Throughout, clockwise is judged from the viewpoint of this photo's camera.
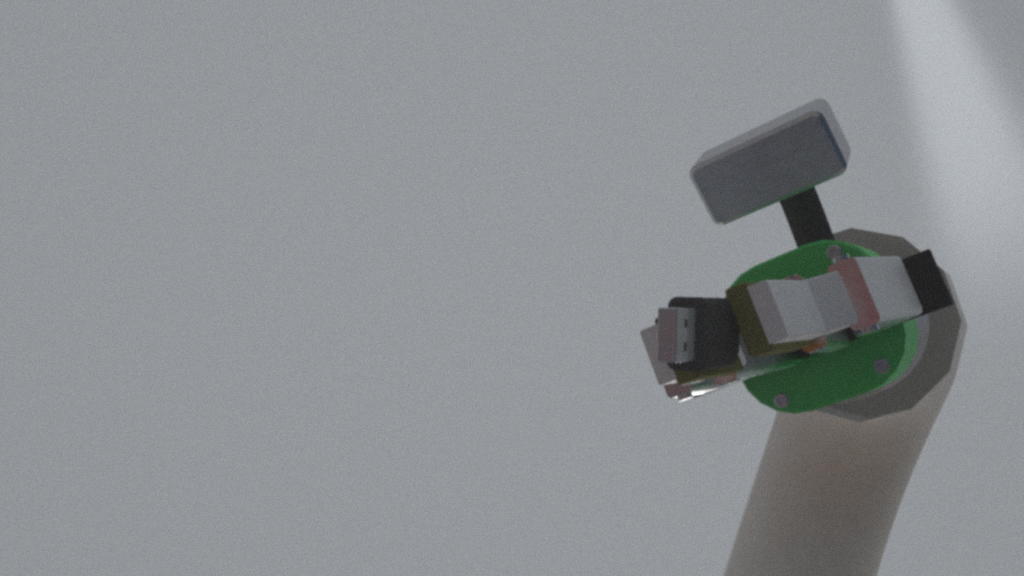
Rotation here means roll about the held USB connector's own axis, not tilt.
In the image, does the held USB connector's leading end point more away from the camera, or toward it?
Toward
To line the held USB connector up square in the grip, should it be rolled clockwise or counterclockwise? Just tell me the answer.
Counterclockwise
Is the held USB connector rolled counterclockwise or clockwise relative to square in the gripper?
Clockwise
